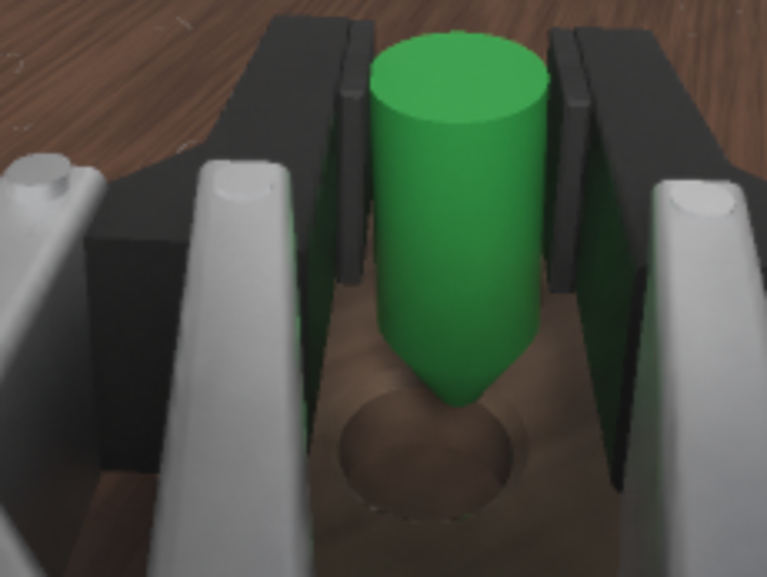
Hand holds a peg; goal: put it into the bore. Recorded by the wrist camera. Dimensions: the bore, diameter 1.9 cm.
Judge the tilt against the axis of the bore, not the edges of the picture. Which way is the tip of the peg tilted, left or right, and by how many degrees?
Right, 3 degrees
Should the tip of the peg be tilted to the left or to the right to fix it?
The tip should be tilted to the left.
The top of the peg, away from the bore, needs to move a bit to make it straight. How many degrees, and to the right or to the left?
3° to the right
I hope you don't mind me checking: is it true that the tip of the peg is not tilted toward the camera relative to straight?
Yes
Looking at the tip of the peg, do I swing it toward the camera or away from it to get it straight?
Toward
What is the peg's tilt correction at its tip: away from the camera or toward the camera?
The tip needs 4° toward the camera.
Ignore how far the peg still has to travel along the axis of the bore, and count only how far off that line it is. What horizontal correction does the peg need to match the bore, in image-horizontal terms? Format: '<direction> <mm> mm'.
left 3.3 mm
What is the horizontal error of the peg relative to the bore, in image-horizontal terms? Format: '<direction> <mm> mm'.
right 3.3 mm
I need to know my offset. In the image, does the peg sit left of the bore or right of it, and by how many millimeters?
Right of it, 3.3 mm
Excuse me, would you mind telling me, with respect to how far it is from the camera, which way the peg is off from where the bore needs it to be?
Too far from the camera
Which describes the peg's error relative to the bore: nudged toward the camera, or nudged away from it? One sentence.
It's nudged away from the camera.
